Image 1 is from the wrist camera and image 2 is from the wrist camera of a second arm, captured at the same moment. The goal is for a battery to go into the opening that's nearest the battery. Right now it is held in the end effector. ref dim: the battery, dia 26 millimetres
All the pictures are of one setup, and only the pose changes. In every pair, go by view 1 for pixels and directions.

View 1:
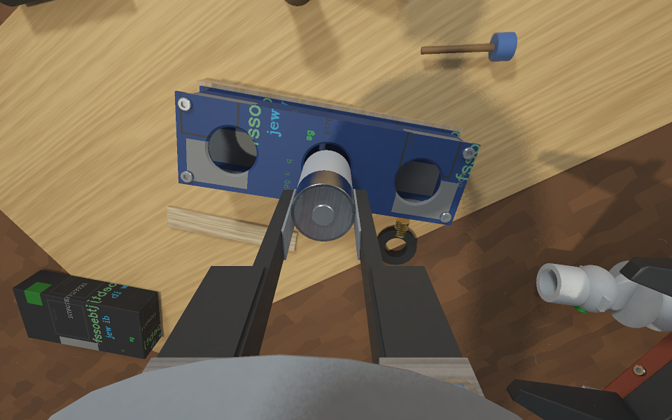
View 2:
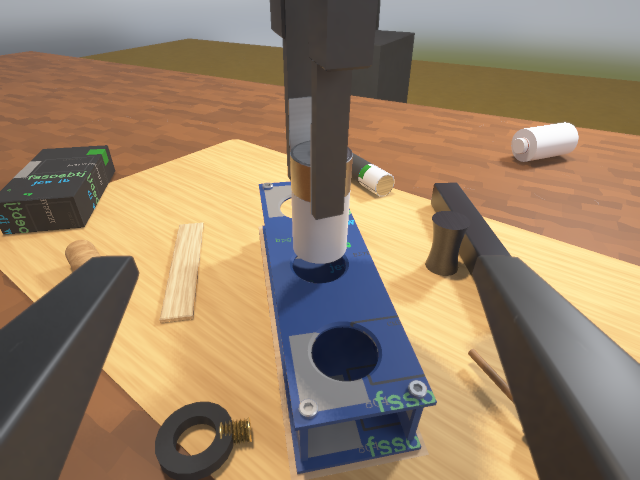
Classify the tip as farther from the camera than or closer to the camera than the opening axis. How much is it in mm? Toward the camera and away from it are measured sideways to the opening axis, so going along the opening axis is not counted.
0.0 mm
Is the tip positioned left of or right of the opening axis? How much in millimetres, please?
0.0 mm

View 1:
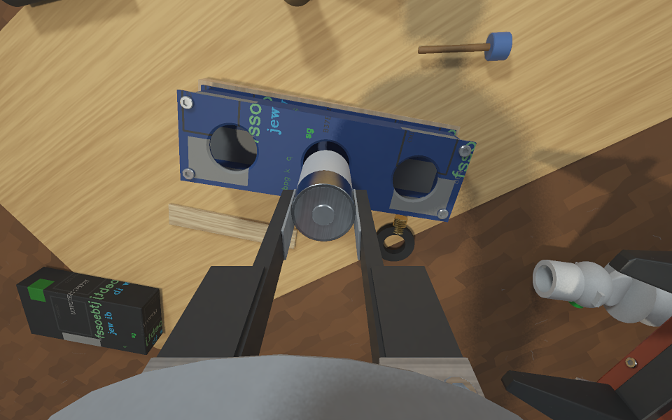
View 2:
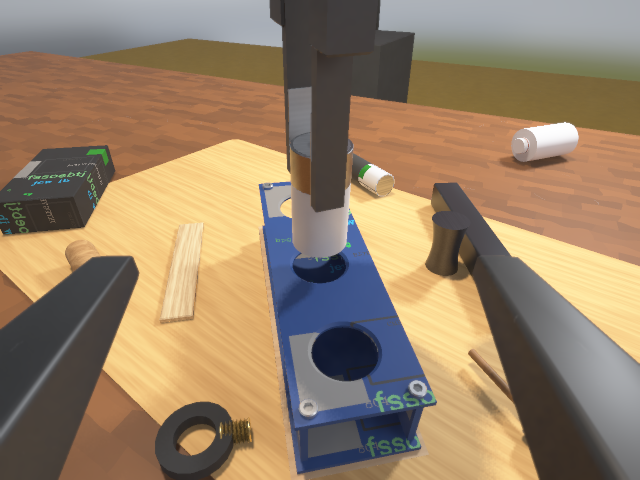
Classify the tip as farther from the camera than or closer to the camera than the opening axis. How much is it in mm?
0.3 mm farther
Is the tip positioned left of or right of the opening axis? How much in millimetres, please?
0.3 mm right
